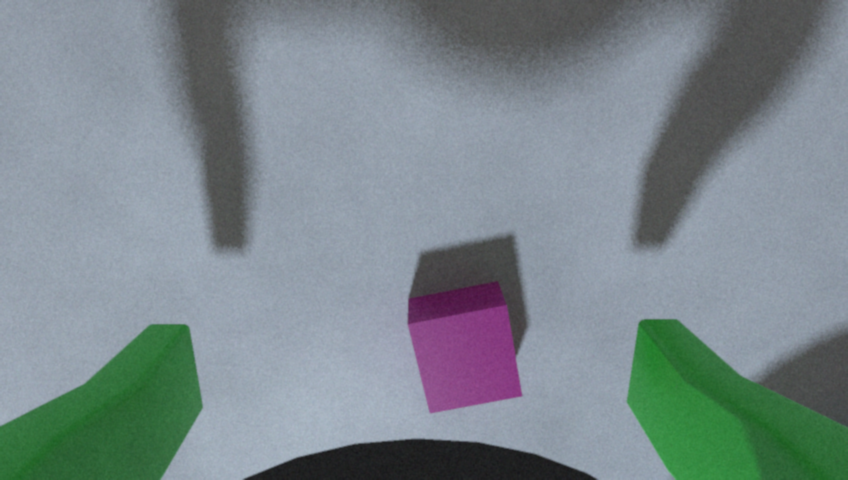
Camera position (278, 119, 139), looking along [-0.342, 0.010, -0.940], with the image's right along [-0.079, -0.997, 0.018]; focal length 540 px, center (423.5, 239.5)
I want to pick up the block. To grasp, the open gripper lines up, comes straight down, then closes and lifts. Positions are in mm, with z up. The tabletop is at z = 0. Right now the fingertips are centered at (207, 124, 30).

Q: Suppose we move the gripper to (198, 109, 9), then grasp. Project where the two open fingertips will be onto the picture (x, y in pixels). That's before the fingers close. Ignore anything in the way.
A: (288, 346) and (656, 342)

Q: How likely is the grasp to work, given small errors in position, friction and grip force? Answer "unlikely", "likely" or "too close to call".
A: likely

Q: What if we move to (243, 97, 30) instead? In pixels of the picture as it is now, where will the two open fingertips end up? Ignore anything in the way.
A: (284, 213) and (766, 210)

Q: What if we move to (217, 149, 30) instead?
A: (78, 340) and (526, 335)
